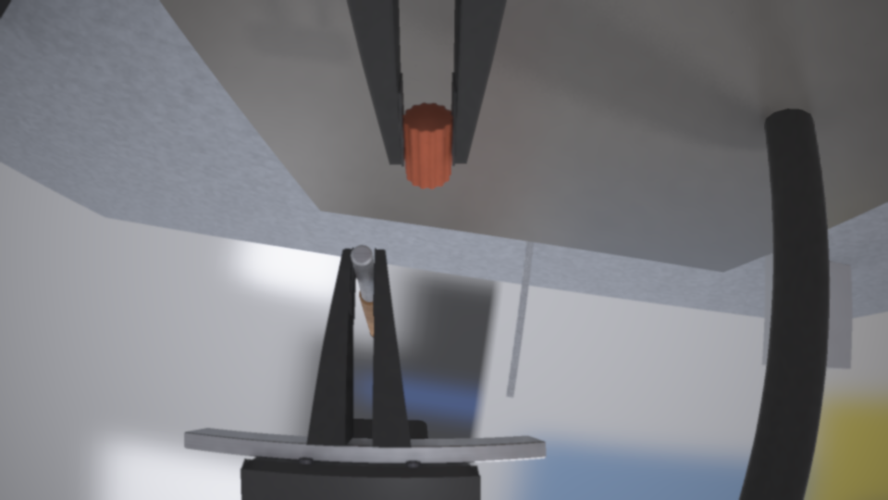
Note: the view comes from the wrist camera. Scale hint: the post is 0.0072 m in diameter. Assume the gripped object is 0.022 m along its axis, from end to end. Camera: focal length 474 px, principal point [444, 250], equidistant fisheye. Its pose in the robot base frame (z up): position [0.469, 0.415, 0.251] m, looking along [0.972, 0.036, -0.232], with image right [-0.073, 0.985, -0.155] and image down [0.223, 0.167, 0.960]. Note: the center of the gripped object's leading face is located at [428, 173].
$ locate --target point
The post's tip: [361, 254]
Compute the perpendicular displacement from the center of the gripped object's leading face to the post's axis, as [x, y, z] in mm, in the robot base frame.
[-3.2, -17.3, 23.3]

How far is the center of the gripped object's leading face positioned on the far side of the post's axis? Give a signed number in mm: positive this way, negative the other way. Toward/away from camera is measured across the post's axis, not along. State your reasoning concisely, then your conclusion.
Leading end at [428, 173], post at [361, 254]
Gap along the axis ≈ 18.5 mm
Pushed straight on, it lands at [425, 199]
Its miss has a component of 54.1 px away from the camera
Scale that way ≈ 2.74 px/mm
Offset = 54.1 / 2.74 = 19.7 mm
So: +19.7

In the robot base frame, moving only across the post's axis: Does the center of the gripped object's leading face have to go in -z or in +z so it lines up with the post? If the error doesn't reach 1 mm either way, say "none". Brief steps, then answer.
Move right ≈ -21.4 mm, along [0.03, 0.98, -0.19]
Move away from the camera ≈ -19.8 mm, along [0.13, -0.19, -0.97]
z: -21.4 × -0.19 + -19.8 × -0.97 = 23.3 mm
So: +z

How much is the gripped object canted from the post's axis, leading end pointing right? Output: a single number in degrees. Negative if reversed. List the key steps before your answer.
Leading end at [428, 173]
20 mm back along its center line: [427, 122]
If it were straight, that would be at [433, 137]
The difference has a component of 4.4 px left
At about 3.6 px/mm, that's 4.4 / 3.6 = 1.2 mm
Its back end leans asin(1.2 / 20) = 3° that way, so its leading end points right
So: +3

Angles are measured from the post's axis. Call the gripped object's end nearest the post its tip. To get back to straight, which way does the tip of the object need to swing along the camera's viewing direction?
Away from the camera

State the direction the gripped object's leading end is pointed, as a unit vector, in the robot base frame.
[0.91, 0.12, 0.40]
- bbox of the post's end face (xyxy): [353, 246, 370, 262]
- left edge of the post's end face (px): [353, 254]
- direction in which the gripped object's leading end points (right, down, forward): [-0.01, 0.60, 0.80]
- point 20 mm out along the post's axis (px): [357, 230]
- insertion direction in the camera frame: [-0.09, 0.35, 0.93]
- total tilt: 17 degrees
